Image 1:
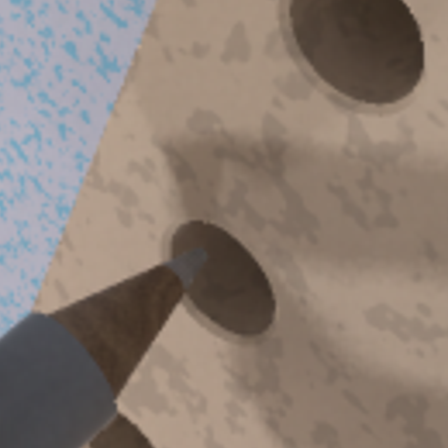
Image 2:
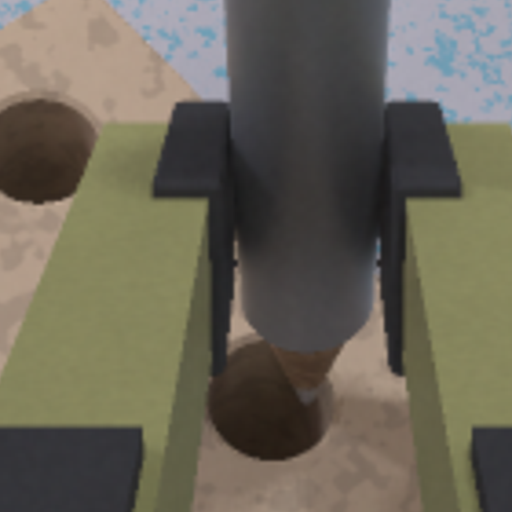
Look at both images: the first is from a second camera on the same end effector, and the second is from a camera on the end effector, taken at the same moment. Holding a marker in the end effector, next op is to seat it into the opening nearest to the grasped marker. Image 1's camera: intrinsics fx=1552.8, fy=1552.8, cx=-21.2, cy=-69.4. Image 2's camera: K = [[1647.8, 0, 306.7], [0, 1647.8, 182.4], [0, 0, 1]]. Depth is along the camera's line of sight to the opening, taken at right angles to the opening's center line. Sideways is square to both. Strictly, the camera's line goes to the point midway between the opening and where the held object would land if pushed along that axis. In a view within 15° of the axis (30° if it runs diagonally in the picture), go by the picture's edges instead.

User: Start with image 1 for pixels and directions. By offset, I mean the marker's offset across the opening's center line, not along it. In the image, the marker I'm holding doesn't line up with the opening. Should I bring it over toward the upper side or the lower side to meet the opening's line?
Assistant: lower

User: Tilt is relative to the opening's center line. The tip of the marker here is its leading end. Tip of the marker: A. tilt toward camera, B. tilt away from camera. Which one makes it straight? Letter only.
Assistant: B

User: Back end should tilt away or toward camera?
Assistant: toward
